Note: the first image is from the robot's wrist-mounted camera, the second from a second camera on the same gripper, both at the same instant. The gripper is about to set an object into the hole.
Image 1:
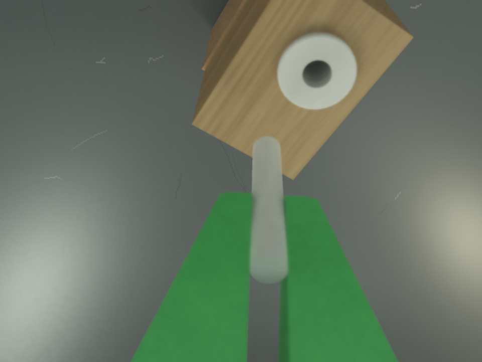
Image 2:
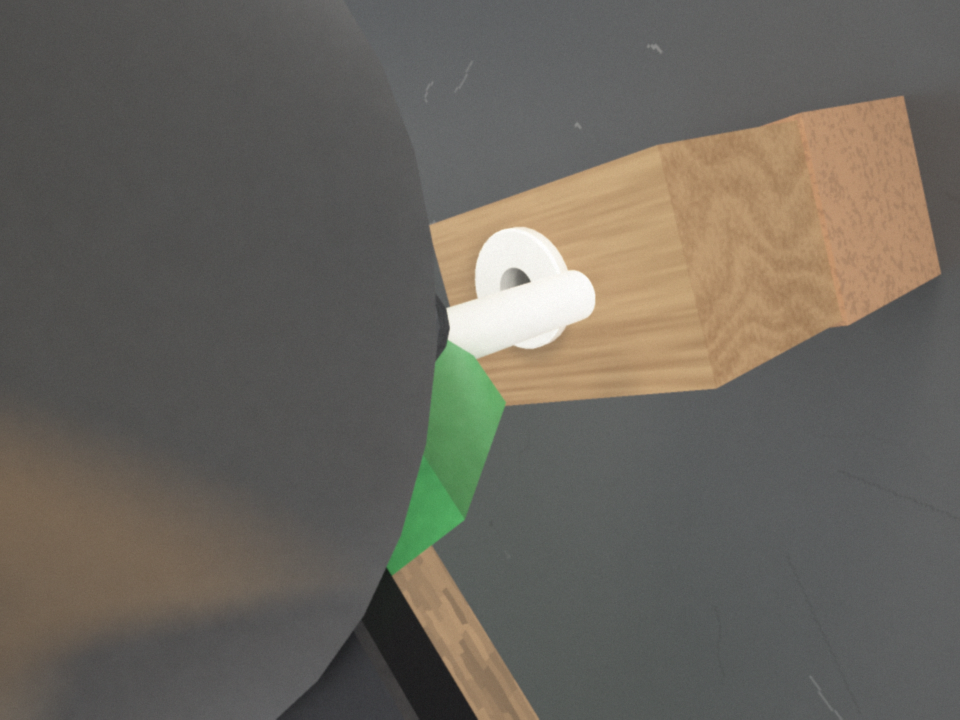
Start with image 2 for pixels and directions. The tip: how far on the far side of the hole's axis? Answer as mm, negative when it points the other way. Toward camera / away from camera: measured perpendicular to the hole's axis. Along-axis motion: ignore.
-21.6
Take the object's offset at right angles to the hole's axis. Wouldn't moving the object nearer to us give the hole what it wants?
No
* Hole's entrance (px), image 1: (317, 74)
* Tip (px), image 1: (266, 148)
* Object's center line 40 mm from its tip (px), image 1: (268, 248)
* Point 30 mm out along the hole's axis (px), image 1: (330, 128)
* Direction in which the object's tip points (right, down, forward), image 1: [0.03, -0.58, 0.82]
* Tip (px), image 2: (575, 295)
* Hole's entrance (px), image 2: (516, 290)
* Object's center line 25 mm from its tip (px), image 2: (451, 337)
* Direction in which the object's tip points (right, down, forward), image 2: [0.71, -0.27, 0.65]
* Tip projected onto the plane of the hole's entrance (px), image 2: (616, 281)
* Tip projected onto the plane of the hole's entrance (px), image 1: (266, 130)
